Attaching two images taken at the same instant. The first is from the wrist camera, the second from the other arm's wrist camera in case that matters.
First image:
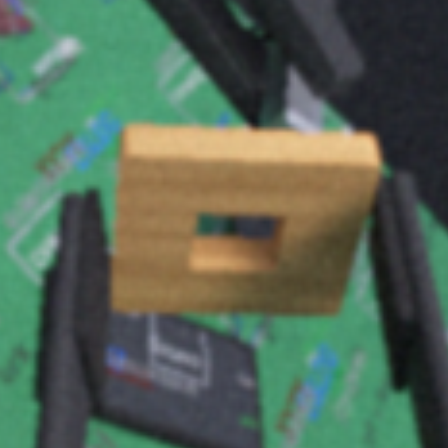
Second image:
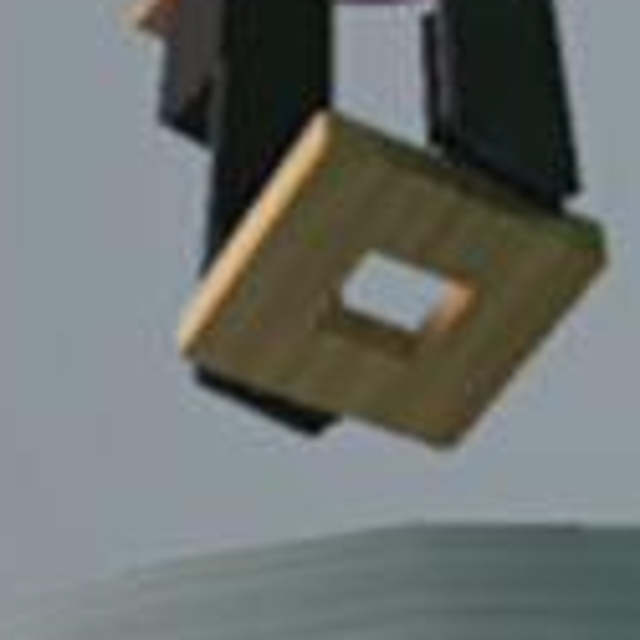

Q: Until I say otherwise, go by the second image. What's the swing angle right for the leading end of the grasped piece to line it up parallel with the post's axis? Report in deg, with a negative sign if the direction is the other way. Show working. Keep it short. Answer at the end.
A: Leading end at (392, 309)
10 mm back along its center line: (390, 240)
If it were straight, that would be at (388, 228)
The difference has a component of 1.3 px right
At about 10.16 px/mm, that's 1.3 / 10.16 = 0.1 mm
Its rear end leans asin(0.1 / 10) = 1° that way, so its leading end points left
=> 1

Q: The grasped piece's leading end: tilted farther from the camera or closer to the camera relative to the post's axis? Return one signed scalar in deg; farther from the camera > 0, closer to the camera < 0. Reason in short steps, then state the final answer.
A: Leading end at (392, 309)
10 mm back along its center line: (390, 240)
If it were straight, that would be at (388, 228)
The difference has a component of 11.2 px farther from the camera
At about 6.2 px/mm, that's 11.2 / 6.2 = 1.8 mm
Its rear end leans asin(1.8 / 10) = 10° that way, so its leading end points closer to the camera
=> -10

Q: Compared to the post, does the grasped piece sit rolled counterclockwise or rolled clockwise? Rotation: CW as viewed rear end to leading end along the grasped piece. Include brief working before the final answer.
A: Across its leading end, its midline runs from (246, 253) to (530, 361)
Matched to the post, that would run from (229, 318) to (554, 301)
So it's rolled about 32° counterclockwise
=> Counterclockwise

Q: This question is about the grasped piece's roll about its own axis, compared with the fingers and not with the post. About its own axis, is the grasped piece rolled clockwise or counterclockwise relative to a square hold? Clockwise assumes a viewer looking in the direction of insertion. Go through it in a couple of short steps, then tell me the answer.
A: Across its leading end, its midline runs from (246, 253) to (530, 361)
Square in the fingers, that would run from (258, 238) to (517, 375)
So it's rolled about 8° clockwise
=> Clockwise

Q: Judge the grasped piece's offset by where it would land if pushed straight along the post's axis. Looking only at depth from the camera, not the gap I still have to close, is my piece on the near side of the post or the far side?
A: It's on the near side.

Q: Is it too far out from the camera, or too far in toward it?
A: Too far in toward the camera, 8.8 mm.
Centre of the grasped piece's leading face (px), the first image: (235, 211)
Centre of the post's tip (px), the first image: (289, 137)
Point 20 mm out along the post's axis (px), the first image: (283, 236)
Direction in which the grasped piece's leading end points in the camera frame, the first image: [-0.03, -0.61, 0.79]
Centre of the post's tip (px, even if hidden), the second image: (420, 561)
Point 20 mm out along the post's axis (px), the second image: (410, 380)
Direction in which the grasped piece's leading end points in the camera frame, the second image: [0.10, 0.63, -0.77]
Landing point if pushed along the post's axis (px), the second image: (402, 513)
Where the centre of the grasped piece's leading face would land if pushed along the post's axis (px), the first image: (249, 101)
